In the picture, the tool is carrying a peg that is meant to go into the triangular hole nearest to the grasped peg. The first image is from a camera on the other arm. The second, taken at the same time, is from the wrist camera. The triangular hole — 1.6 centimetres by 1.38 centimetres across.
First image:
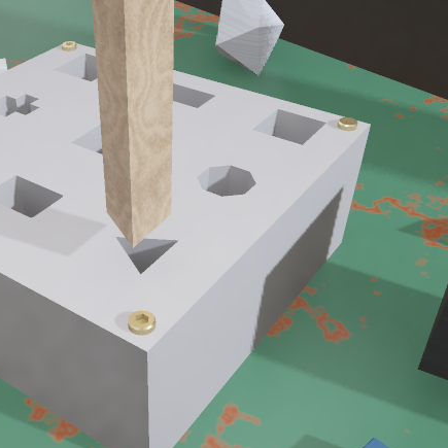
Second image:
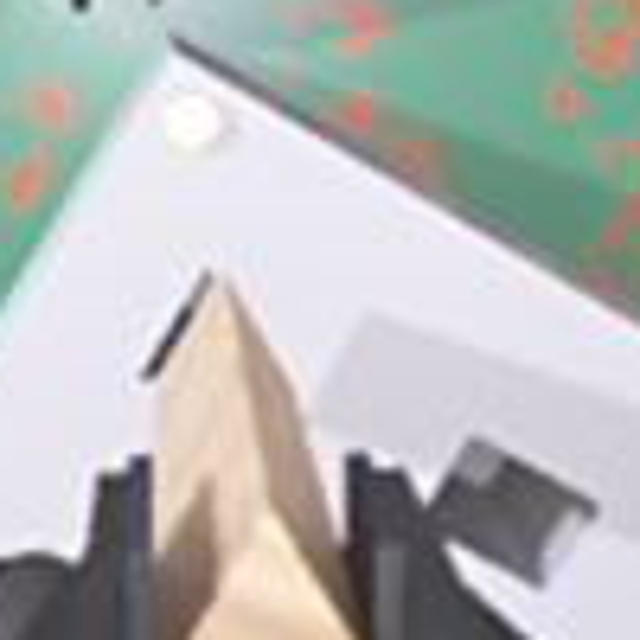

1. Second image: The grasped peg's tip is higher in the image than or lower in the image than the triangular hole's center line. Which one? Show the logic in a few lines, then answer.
Tip at [222, 347], triangular hole at [205, 343]
Gap along the axis ≈ 8.7 mm
Pushed straight in, it lands at [220, 330]
Its miss has a component of 12.2 px up in the image
Scale that way ≈ 8.51 px/mm
Offset = 12.2 / 8.51 = 1.4 mm
Final answer: higher
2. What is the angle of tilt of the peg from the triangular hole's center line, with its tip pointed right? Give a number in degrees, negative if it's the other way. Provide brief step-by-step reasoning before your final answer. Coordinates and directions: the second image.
Tip at [222, 347]
50 mm back along its center line: [243, 472]
If it were straight, that would be at [243, 472]
The difference has a component of 0.0 px left
At about 11.77 px/mm, that's 0.0 / 11.77 = 0.0 mm
Its rear end leans asin(0.0 / 50) = 0° that way
Final answer: 0
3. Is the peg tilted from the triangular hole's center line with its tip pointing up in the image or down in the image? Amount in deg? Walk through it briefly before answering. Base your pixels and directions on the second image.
Tip at [222, 347]
50 mm back along its center line: [243, 472]
If it were straight, that would be at [243, 472]
The difference has a component of 0.0 px down in the image
At about 11.19 px/mm, that's 0.0 / 11.19 = 0.0 mm
Its rear end leans asin(0.0 / 50) = 0° that way
Final answer: 0°
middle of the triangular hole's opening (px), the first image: [145, 250]
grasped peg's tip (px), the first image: [136, 224]
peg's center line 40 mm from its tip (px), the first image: [131, 53]
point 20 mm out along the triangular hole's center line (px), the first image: [143, 179]
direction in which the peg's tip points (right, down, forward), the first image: [0.03, 0.73, 0.68]
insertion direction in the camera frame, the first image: [0.03, 0.73, 0.68]
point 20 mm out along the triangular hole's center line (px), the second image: [210, 383]
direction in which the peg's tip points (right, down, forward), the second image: [0.02, 0.00, 1.00]
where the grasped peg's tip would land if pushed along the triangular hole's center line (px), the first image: [137, 253]
